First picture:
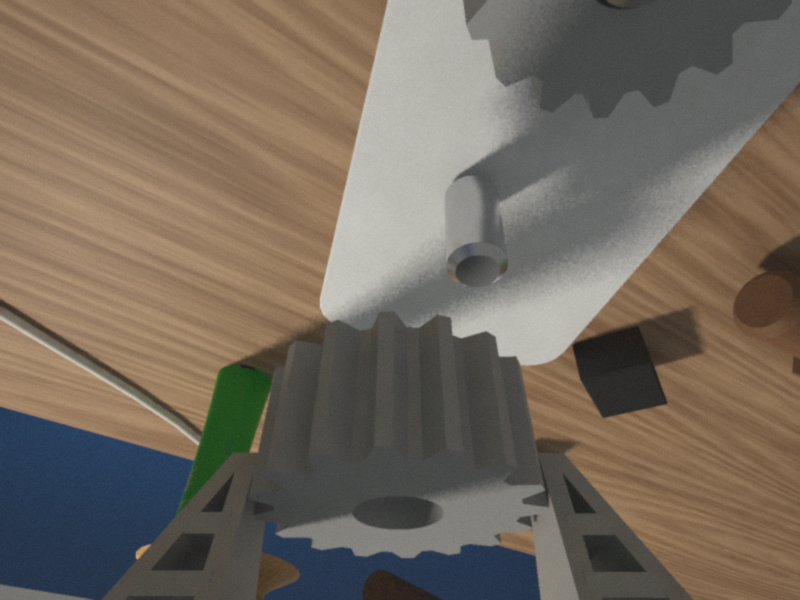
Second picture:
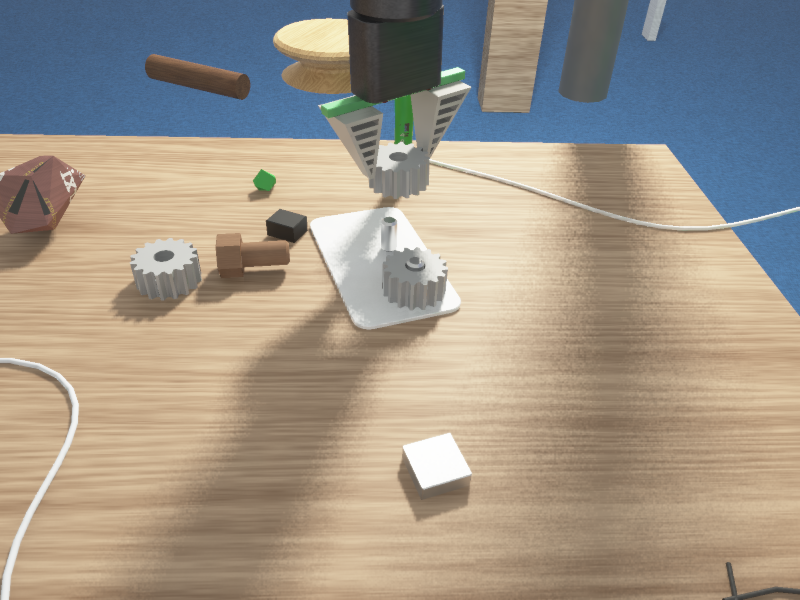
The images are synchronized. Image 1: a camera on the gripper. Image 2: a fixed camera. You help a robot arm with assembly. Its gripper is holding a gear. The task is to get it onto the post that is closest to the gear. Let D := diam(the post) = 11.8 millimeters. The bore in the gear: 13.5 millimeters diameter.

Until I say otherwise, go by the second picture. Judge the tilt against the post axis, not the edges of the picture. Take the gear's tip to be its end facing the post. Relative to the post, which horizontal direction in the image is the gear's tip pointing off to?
Right
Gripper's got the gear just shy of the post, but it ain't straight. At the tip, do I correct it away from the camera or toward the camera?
Toward
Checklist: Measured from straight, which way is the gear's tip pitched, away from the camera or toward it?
The tip is pitched 2° away from the camera.
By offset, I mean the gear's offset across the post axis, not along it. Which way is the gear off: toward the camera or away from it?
Away from the camera, 16 mm.
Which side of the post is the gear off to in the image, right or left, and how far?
Right, 6 mm
